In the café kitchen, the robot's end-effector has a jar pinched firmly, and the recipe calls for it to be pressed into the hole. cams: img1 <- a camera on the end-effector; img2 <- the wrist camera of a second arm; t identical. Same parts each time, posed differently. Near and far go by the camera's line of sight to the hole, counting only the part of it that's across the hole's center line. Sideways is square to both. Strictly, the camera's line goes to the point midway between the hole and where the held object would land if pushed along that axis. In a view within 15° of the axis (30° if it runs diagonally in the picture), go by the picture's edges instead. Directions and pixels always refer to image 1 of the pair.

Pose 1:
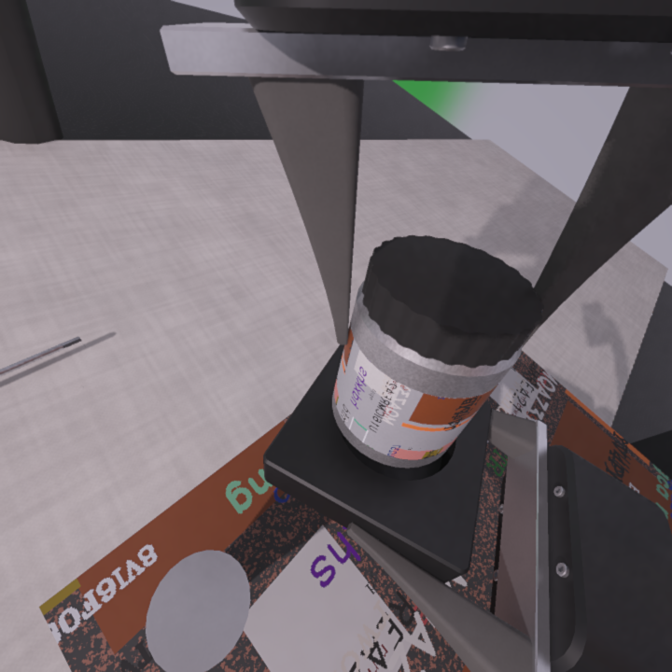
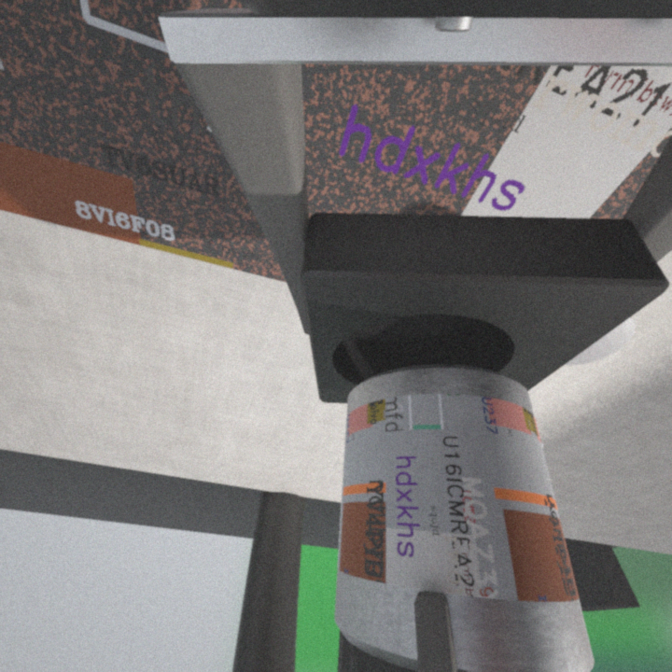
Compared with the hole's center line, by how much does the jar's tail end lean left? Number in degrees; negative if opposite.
0
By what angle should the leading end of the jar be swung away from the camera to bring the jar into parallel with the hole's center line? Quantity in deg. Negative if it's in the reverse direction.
2
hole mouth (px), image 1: (396,419)

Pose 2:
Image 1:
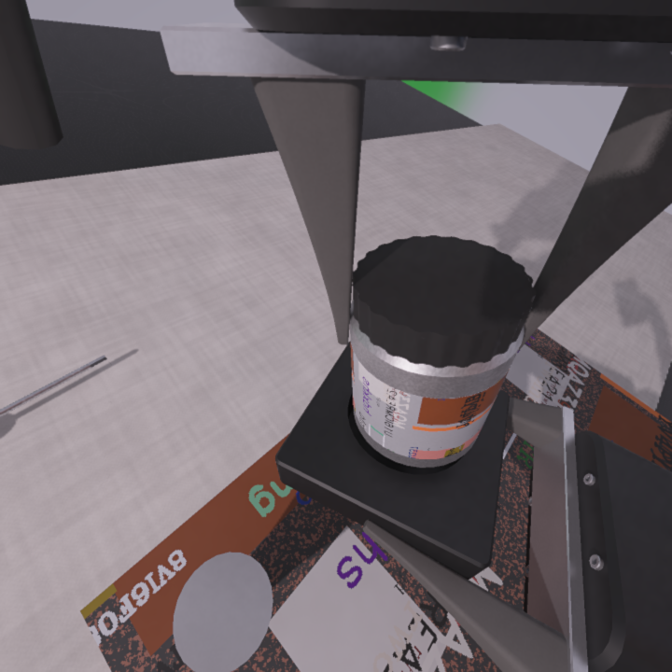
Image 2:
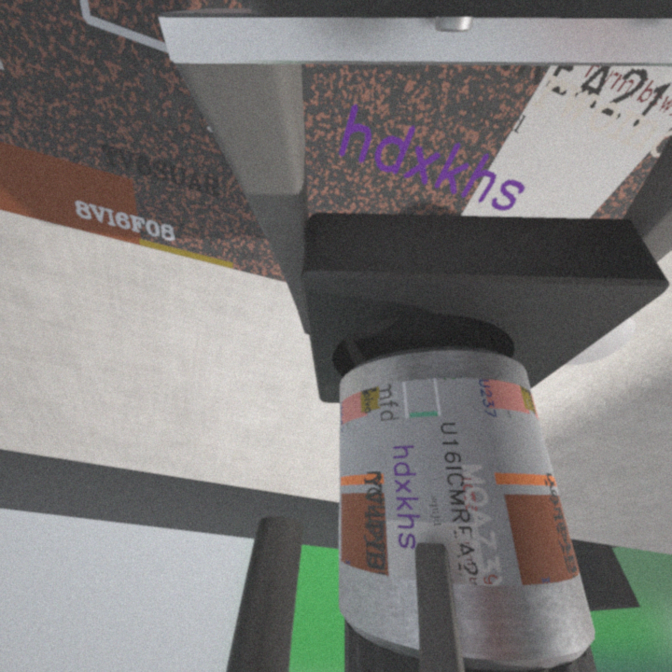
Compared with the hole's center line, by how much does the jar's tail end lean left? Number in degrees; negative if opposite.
4
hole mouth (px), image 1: (408,413)
